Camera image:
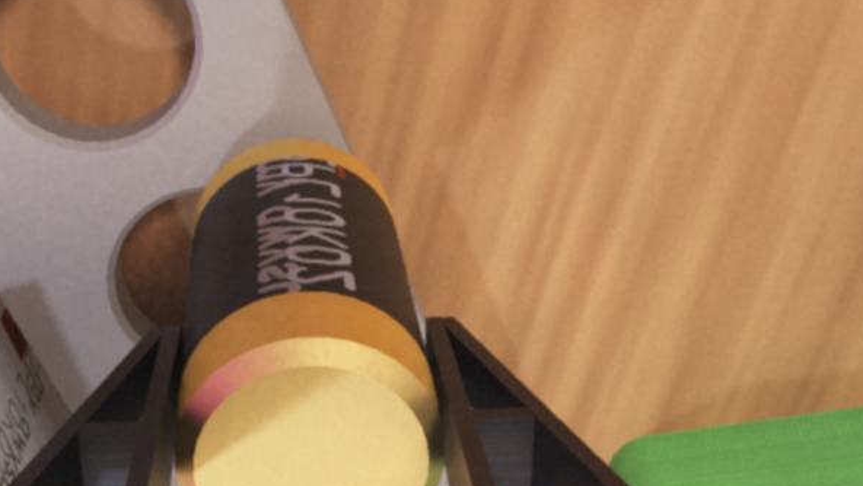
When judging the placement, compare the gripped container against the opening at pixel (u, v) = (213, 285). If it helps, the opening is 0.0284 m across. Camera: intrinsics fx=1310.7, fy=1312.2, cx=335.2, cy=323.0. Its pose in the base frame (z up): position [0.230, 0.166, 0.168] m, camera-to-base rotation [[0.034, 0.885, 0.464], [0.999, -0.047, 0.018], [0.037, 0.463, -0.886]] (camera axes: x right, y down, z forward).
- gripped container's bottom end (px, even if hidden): (293, 227)
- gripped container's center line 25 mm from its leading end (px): (300, 312)
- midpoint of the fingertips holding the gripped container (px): (304, 340)
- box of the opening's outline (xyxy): [114, 193, 311, 371]
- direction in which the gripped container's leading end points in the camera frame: [-0.06, -0.47, 0.88]
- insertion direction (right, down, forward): [-0.04, -0.46, 0.89]
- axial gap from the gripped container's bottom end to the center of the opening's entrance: 4 mm
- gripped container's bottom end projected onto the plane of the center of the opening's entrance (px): (293, 215)
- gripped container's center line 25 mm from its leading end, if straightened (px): (295, 310)
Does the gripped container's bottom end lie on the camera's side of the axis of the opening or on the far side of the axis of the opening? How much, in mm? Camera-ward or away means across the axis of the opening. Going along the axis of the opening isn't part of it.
camera's side, 11 mm
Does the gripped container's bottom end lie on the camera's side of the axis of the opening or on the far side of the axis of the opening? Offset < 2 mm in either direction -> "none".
camera's side
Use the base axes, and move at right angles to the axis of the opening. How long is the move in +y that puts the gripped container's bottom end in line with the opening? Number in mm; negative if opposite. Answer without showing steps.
-12
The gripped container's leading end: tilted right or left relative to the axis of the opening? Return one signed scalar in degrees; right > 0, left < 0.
-1.3
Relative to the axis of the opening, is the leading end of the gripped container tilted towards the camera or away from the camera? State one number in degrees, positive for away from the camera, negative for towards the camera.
-0.6
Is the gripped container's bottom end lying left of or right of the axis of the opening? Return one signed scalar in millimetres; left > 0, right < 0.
-11
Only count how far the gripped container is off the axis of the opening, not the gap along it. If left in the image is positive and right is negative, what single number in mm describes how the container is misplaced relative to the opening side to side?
-11 mm
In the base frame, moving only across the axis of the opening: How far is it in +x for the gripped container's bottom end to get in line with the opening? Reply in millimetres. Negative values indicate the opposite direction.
10
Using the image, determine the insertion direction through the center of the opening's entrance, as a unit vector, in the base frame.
[0.00, 0.00, -1.00]
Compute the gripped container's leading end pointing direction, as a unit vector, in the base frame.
[-0.01, -0.02, -1.00]
